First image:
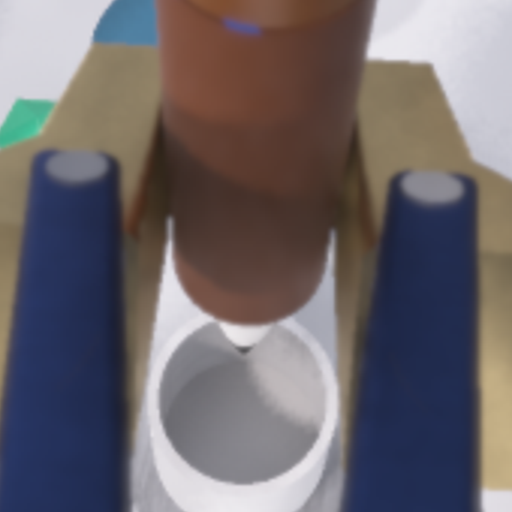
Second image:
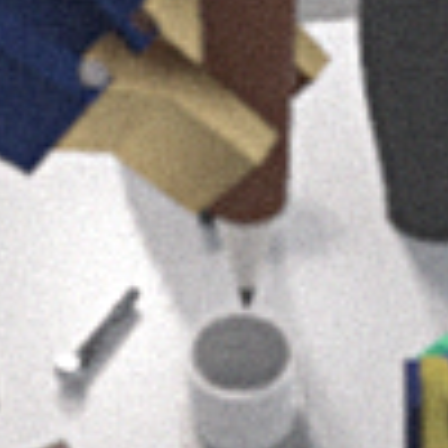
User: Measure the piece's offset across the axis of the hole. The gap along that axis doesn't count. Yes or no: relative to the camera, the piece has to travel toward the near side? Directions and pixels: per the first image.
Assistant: Yes

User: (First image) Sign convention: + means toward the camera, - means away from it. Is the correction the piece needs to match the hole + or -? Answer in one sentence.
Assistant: The correction is +.

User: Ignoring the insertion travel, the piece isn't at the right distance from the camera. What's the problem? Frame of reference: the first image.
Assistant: It's too far from the camera.
